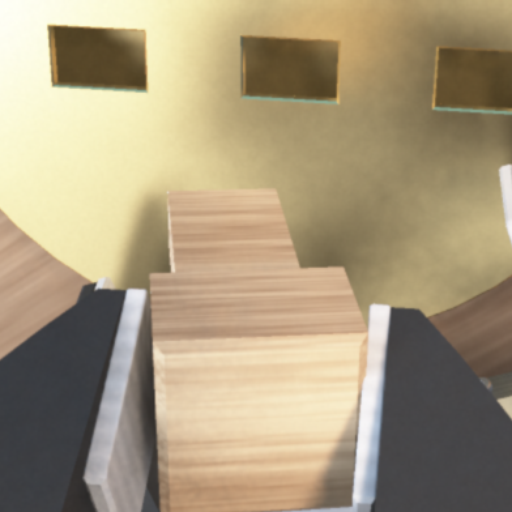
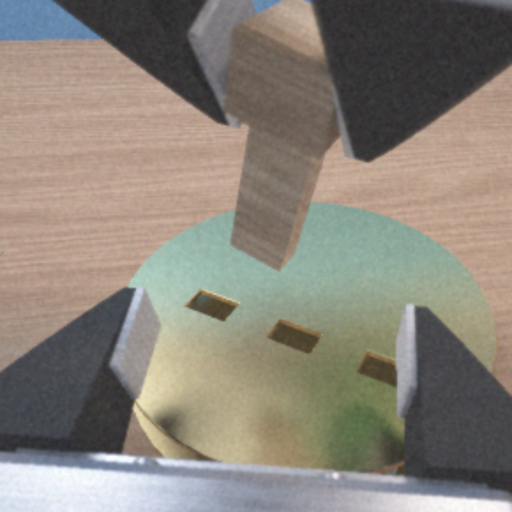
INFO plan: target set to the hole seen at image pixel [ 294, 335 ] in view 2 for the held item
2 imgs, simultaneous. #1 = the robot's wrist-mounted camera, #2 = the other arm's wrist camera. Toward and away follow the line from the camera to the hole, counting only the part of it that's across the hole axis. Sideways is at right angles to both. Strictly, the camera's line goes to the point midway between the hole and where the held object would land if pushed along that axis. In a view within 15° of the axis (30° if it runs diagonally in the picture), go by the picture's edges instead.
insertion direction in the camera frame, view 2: [-0.04, 0.70, 0.72]
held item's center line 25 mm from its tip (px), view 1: (237, 297)
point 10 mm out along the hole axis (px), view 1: (282, 85)
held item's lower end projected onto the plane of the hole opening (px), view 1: (263, 131)
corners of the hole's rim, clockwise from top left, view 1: (242, 37), (338, 42), (336, 102), (243, 96)
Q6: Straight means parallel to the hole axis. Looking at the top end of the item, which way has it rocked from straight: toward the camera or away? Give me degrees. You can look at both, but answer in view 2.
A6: Toward the camera, 7.5°
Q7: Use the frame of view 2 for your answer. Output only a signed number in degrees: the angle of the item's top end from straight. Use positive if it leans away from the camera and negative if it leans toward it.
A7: -7.5
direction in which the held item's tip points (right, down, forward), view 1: [-0.17, -0.47, 0.86]
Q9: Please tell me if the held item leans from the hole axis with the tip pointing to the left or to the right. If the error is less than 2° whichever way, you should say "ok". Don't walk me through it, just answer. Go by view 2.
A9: left
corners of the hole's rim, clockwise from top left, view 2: (280, 318), (322, 333), (309, 353), (266, 337)
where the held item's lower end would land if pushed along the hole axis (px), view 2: (267, 352)
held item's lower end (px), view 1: (222, 220)
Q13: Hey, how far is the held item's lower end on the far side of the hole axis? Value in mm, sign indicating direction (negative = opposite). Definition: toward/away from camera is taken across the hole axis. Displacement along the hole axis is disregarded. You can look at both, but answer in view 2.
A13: -7.5
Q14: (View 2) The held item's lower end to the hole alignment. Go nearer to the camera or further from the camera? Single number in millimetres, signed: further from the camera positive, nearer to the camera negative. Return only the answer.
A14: 7.5
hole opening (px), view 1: (290, 69)
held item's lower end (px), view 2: (263, 248)
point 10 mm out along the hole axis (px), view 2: (295, 314)
